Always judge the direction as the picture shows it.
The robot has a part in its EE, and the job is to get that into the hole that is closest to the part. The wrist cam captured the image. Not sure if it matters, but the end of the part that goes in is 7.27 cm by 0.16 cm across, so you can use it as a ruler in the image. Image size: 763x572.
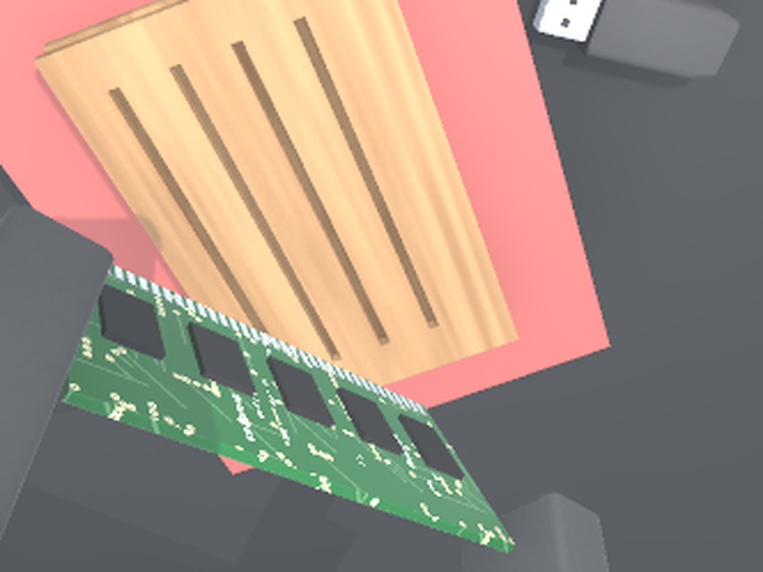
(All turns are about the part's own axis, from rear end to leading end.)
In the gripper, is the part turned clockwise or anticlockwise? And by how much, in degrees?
anticlockwise, 1°
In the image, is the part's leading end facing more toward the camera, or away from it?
away
